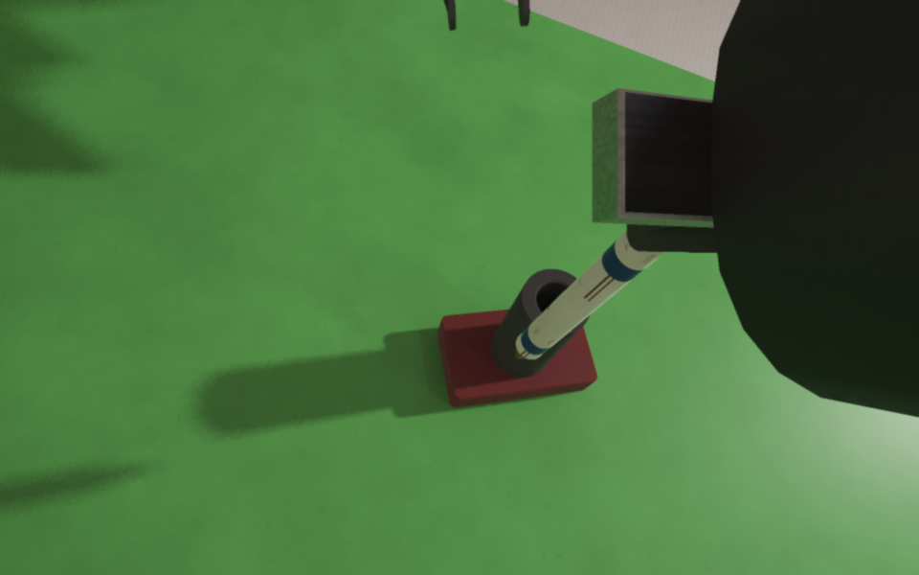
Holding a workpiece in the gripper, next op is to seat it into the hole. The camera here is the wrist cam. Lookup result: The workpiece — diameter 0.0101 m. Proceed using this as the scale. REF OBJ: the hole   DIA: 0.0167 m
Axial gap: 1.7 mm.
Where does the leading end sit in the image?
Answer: (515, 358)
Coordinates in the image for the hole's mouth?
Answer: (556, 300)
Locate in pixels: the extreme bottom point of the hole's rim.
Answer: (558, 319)
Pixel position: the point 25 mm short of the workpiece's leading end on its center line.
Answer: (543, 333)
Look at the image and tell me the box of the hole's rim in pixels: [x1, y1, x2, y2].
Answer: [536, 281, 576, 319]
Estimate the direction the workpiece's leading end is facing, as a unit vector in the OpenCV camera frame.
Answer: [-0.28, 0.44, 0.86]
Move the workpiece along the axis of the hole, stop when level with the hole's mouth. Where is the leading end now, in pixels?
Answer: (514, 359)
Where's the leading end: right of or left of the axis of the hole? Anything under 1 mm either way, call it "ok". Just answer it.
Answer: left
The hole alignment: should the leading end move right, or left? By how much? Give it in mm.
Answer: 18.4 mm right
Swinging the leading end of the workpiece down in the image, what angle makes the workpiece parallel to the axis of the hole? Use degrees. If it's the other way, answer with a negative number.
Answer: -1
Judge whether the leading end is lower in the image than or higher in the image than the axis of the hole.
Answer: lower
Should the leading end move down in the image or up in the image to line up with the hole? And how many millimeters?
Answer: 25.7 mm up
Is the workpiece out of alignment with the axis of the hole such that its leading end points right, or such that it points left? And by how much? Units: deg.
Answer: 7° left
